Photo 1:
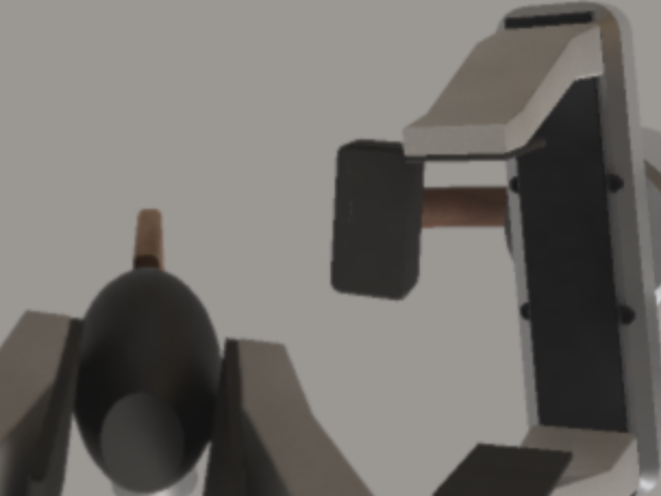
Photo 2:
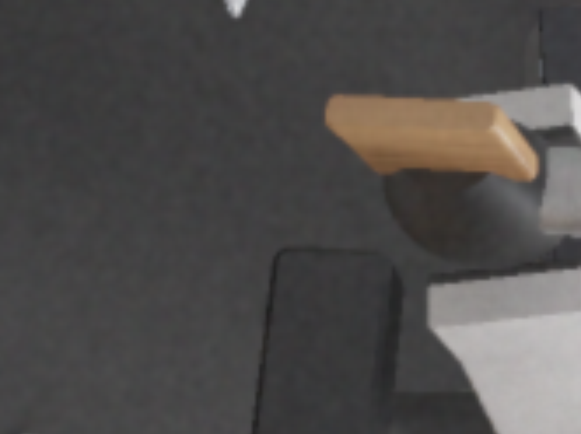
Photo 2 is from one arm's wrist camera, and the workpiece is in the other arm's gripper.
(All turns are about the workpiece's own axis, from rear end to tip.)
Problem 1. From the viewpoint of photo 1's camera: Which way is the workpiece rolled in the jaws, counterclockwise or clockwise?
Counterclockwise

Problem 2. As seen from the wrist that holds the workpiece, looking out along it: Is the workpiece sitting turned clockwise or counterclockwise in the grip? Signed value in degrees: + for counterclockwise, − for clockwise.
+10

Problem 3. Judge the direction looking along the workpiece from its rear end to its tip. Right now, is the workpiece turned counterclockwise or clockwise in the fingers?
Counterclockwise
